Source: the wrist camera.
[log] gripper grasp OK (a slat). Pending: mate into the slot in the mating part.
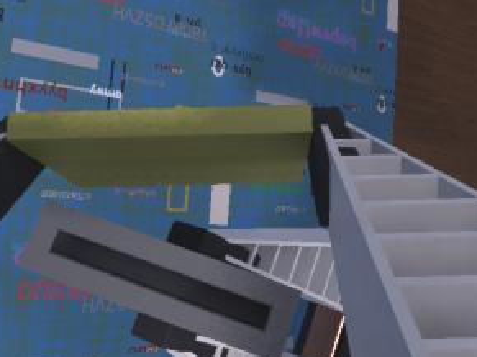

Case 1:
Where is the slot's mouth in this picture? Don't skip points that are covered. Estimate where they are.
(158, 278)
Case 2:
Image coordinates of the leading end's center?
(191, 175)
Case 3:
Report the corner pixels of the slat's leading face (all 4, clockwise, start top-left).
(81, 167), (300, 161), (301, 182), (80, 188)
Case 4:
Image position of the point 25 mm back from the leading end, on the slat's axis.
(180, 156)
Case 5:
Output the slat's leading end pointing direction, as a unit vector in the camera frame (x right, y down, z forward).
[0.01, 0.29, 0.96]
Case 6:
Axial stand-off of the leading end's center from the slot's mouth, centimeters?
Unclear when looking along the axis: about 0 to 0.8 cm. A look from the side would help.
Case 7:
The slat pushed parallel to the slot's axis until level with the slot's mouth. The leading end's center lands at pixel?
(191, 175)
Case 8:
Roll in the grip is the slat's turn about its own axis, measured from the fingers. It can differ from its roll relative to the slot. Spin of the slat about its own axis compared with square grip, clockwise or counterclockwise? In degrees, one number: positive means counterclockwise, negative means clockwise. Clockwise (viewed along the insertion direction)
0.0
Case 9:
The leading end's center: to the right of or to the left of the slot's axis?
right
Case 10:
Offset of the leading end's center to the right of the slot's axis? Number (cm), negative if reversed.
0.9
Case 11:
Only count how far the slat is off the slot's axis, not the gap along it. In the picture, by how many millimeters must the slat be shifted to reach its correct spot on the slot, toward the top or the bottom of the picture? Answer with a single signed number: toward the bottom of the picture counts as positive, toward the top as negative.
+31 mm
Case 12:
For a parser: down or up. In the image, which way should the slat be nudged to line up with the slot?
down
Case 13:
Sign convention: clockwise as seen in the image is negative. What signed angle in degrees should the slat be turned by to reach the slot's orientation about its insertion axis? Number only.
-20.7
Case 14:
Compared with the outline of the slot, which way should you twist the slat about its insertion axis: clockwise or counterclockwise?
Twist it clockwise.
